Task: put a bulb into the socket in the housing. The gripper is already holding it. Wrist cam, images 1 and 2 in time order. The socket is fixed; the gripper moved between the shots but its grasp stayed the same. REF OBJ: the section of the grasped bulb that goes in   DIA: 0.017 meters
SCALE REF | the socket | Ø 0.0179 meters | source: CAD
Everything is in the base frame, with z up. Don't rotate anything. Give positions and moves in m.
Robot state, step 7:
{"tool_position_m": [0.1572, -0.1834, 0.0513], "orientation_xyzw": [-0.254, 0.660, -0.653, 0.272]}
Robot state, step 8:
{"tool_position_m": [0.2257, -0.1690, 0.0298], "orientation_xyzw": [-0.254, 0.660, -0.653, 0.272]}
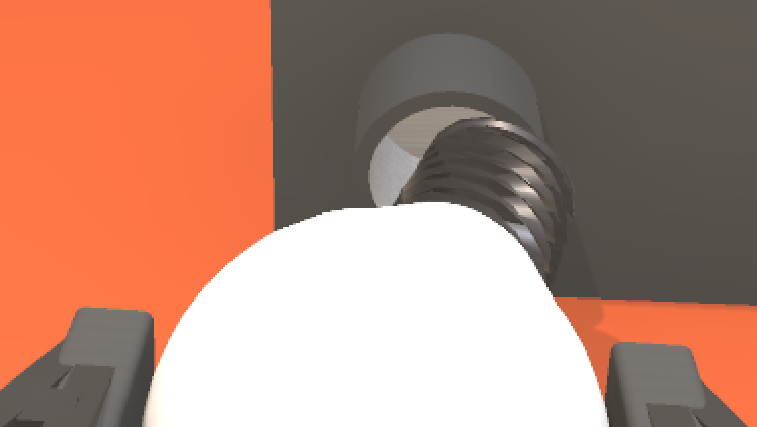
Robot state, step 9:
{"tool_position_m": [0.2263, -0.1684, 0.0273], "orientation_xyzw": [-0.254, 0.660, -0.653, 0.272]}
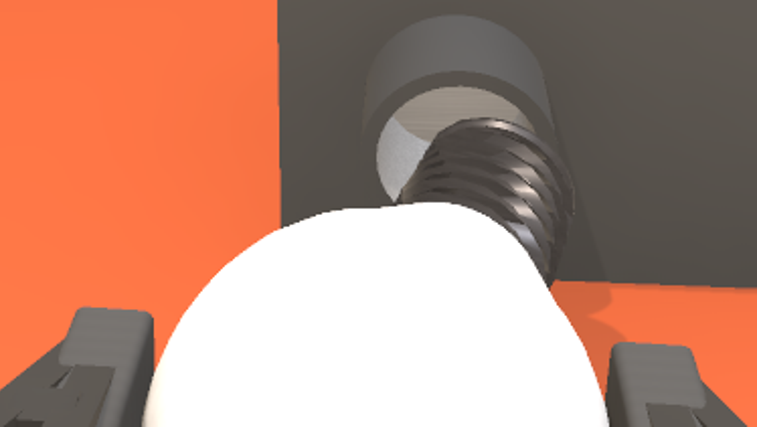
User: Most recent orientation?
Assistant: [-0.254, 0.660, -0.653, 0.272]

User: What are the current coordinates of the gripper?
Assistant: [0.2263, -0.1684, 0.0273]

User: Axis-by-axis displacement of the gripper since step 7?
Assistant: [0.0691, 0.0150, -0.0240]
